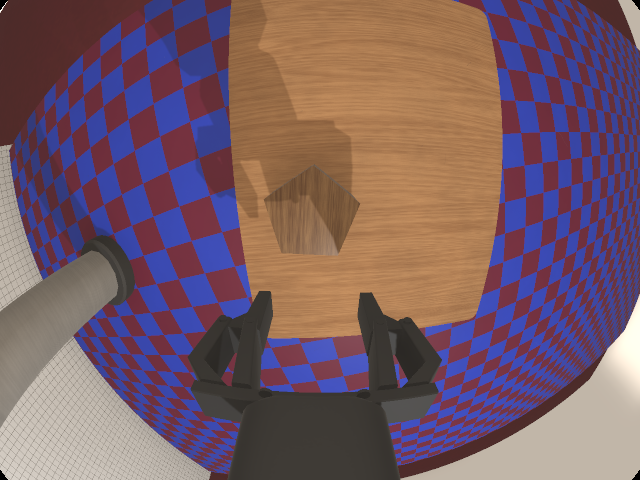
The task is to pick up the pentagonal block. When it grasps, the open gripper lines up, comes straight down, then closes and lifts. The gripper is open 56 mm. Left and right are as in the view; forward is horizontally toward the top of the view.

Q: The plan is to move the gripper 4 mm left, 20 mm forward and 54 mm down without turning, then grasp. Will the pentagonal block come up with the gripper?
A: Yes.

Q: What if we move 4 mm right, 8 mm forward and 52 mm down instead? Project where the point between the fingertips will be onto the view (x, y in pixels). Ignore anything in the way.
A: (320, 260)

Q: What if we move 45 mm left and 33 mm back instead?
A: (253, 340)

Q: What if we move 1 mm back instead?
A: (315, 305)

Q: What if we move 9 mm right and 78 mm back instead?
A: (327, 380)

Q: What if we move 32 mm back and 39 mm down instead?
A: (315, 310)

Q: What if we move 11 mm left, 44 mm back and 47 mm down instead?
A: (303, 315)

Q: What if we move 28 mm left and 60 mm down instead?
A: (283, 265)
